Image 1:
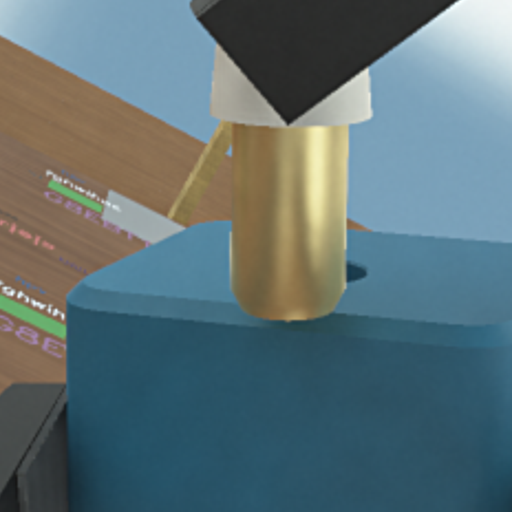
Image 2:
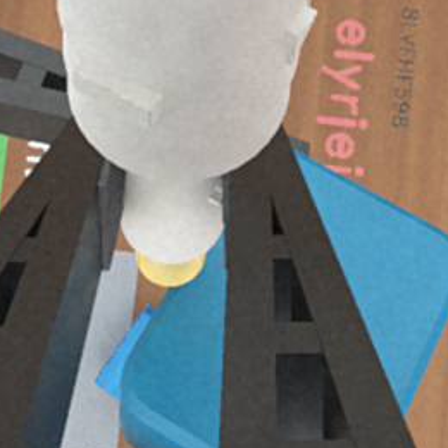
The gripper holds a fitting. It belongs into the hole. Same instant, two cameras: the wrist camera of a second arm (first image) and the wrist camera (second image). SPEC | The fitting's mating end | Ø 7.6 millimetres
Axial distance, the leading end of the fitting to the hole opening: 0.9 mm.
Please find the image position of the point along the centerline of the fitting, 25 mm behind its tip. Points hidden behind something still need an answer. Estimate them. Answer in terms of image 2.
(175, 163)

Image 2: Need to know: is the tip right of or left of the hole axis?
Left

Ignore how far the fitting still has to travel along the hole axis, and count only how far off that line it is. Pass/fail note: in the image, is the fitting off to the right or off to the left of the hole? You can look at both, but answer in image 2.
Off to the left

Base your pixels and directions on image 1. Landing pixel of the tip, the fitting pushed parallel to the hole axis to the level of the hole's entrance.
(287, 319)

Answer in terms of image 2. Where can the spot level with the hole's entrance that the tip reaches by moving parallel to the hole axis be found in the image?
(170, 257)

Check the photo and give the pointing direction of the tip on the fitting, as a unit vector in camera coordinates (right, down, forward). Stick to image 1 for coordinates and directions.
[-0.03, 0.98, 0.18]

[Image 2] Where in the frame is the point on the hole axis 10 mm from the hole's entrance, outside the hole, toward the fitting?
(303, 265)

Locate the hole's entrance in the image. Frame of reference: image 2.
(290, 295)

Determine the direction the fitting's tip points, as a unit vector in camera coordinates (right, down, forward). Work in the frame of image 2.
[-0.09, 0.57, 0.82]

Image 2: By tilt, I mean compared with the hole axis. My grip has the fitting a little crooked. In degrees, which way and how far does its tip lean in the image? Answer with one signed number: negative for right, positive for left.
-2°

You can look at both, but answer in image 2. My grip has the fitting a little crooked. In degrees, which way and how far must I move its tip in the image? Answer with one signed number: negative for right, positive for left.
2°

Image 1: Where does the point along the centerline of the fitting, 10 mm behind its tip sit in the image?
(290, 159)

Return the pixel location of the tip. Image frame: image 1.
(287, 306)

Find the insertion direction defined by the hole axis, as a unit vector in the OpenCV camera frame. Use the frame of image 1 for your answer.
[-0.03, 0.99, 0.15]

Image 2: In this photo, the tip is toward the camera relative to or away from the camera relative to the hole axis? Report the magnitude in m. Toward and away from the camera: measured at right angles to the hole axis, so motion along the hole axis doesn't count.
0.000 m

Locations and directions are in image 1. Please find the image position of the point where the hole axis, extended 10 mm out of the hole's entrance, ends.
(312, 140)

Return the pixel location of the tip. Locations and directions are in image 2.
(170, 255)

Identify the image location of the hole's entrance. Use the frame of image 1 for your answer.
(310, 270)

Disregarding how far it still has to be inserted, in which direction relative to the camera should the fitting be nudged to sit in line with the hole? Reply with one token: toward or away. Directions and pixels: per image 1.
away
